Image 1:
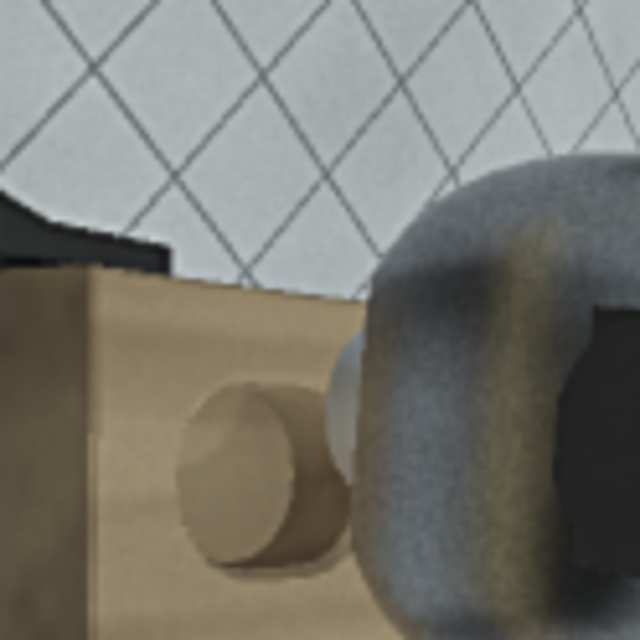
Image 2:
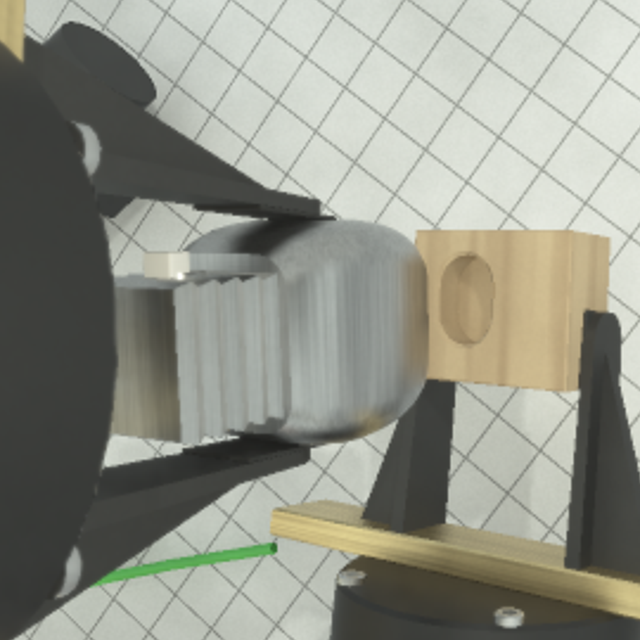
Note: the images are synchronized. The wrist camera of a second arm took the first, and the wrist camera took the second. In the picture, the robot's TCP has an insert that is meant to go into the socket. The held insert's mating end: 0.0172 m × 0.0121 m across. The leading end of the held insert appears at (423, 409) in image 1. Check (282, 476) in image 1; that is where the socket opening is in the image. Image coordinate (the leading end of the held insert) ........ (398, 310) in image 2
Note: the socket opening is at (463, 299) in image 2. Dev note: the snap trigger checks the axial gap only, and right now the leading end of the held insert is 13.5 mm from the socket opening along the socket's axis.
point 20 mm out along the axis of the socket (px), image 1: (529, 481)
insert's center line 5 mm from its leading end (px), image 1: (482, 416)
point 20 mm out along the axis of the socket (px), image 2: (393, 298)
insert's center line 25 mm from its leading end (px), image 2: (300, 328)
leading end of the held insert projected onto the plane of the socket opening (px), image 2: (444, 310)
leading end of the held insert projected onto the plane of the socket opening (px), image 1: (259, 409)
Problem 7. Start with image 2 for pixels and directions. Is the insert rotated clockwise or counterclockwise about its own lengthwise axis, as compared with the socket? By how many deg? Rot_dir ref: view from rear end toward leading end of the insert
0°
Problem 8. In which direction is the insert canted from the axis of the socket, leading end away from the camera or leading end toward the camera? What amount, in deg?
5° away
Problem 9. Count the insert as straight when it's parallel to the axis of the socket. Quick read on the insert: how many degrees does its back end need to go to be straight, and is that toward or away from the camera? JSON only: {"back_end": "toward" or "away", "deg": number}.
{"back_end": "away", "deg": 5}
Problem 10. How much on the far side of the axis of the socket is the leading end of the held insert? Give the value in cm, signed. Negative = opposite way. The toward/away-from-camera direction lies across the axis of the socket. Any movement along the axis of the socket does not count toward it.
0.4
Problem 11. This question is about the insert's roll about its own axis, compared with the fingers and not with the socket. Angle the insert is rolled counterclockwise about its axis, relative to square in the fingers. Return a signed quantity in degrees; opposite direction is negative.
0
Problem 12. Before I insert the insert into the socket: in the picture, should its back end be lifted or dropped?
Lifted
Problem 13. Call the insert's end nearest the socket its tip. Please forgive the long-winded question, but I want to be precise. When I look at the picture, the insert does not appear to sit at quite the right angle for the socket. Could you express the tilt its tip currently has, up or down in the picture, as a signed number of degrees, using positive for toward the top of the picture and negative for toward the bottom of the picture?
+6°
